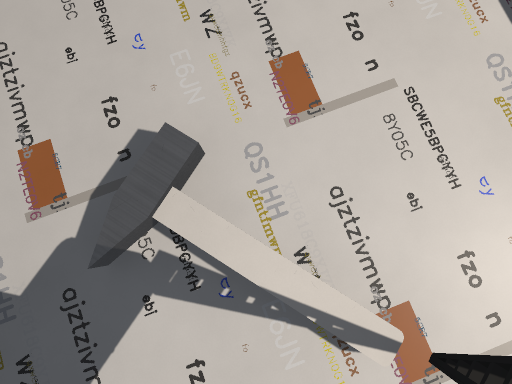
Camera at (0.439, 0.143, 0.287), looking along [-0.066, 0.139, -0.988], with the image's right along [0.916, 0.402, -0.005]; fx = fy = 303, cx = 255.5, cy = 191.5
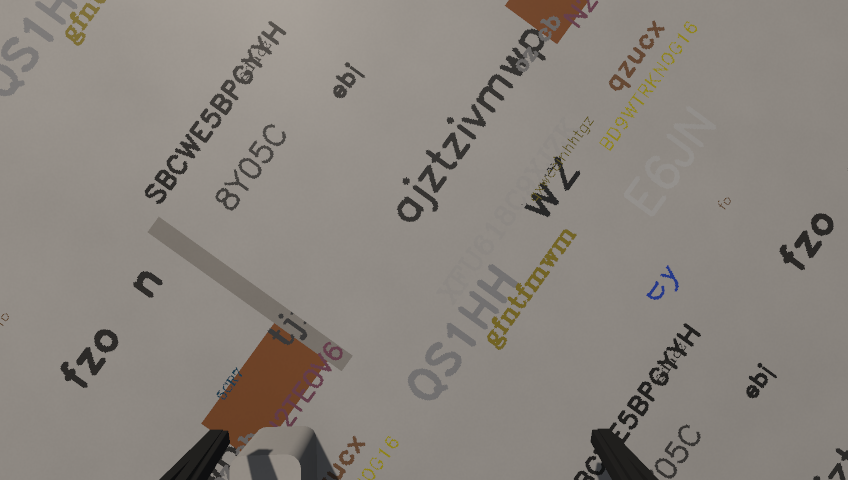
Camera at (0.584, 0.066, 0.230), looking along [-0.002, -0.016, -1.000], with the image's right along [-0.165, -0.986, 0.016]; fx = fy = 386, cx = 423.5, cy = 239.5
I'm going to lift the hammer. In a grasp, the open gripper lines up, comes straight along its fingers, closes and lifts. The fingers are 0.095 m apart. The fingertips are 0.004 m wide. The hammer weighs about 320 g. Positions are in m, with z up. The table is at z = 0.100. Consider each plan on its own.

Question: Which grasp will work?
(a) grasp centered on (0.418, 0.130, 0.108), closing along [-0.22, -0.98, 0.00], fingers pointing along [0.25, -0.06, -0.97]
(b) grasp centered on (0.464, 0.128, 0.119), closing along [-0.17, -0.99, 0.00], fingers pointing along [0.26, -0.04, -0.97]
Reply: (a)

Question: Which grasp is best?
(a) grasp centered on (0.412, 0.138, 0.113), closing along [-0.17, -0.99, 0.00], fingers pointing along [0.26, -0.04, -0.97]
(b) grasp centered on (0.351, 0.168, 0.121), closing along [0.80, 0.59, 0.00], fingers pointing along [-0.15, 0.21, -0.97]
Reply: (a)

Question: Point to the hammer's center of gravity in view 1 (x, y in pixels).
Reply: (164, 196)

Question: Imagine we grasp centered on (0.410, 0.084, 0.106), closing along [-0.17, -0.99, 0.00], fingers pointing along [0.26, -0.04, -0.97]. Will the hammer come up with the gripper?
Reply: No

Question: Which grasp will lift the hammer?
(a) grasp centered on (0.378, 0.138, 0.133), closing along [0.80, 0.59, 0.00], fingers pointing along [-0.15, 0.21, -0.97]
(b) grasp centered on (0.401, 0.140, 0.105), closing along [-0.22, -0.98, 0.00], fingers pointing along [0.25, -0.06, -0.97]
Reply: (b)
